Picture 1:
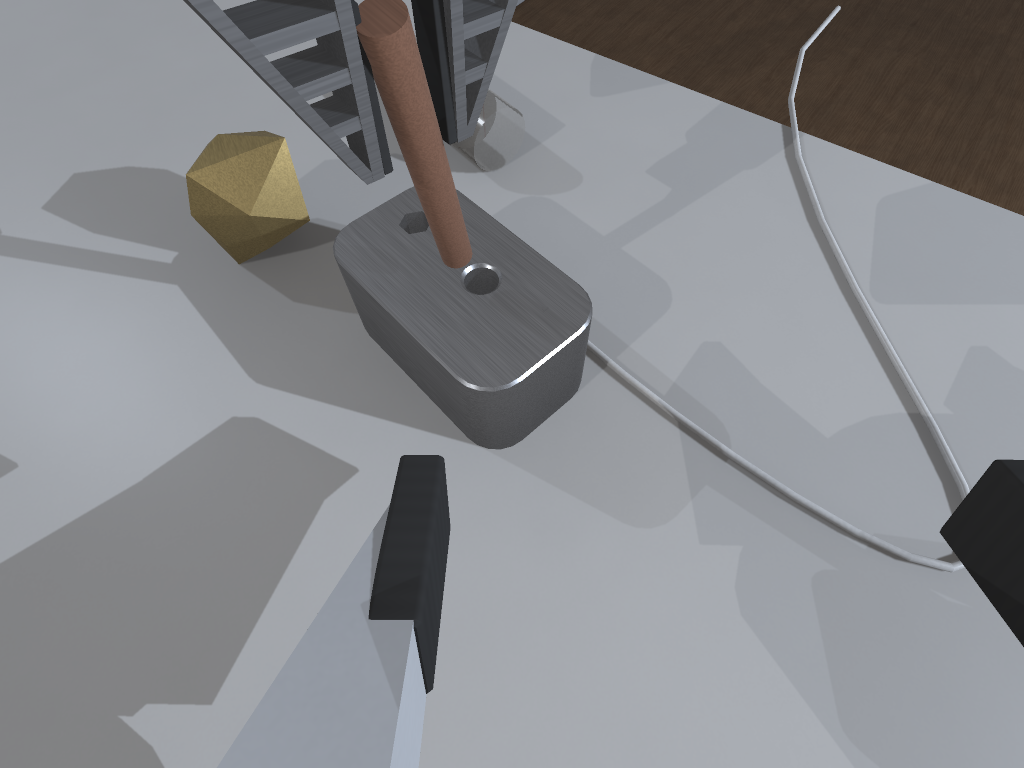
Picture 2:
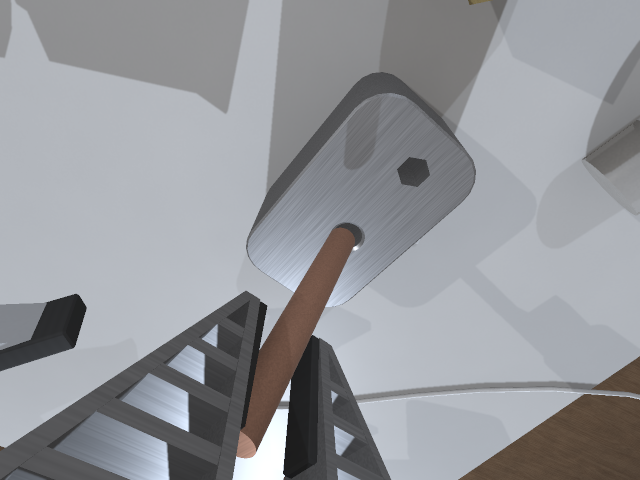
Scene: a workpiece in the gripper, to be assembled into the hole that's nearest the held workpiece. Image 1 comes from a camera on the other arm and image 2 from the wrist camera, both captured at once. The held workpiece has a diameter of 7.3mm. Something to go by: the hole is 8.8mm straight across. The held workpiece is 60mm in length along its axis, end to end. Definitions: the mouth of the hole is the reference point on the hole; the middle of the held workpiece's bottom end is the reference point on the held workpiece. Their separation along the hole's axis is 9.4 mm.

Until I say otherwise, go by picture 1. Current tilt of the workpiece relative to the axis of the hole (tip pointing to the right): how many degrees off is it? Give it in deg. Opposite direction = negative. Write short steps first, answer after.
Tip at (456, 254)
50 mm back along its center line: (401, 81)
If it were straight, that would be at (422, 27)
The difference has a component of 25.9 px to the left
At about 6.64 px/mm, that's 25.9 / 6.64 = 3.9 mm
Its rear end leans asin(3.9 / 50) = 4° that way, so its tip points to the right
Final answer: 4
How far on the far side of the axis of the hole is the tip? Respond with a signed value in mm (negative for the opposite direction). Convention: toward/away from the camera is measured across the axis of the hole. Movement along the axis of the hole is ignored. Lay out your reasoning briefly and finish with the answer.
Picture 1: tip at (456, 254), hole at (481, 278)
Picture 2: tip at (342, 239), hole at (347, 237)
Let g be the gap along the axis, d the offset away from picture 1's camera, and s the offset to the right in picture 1
s ≈ -5.1 mm
In picture 1 it looks 6.1 mm out along the axis: 0.66 g + 0.75 d + 0.02 s = 6.1
In picture 2 it looks -1.4 mm across the axis (right is positive): 0.96 d + 0.27 s = -1.4
Solving: g = 9.4 mm, d = 0.0 mm
Final answer: 0.0
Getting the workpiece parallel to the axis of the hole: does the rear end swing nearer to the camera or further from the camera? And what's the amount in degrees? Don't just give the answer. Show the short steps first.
If it were straight, the workpiece would be seen about 44° from end-on
It's seen about 31° from end-on
Its rear end leans 44 - 31 = 13° nearer to the camera, so its tip points further from the camera
Final answer: 13° further
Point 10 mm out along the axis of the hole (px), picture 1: (478, 249)
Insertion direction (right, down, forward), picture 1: [0.01, 0.51, 0.86]
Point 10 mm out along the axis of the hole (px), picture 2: (346, 256)
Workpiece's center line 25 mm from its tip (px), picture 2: (312, 295)
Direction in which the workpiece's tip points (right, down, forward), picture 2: [0.31, -0.49, 0.82]
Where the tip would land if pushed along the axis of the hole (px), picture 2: (342, 222)
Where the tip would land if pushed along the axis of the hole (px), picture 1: (460, 281)
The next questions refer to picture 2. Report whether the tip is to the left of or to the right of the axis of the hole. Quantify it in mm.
1.5 mm left
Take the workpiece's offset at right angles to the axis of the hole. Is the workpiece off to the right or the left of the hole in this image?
The left
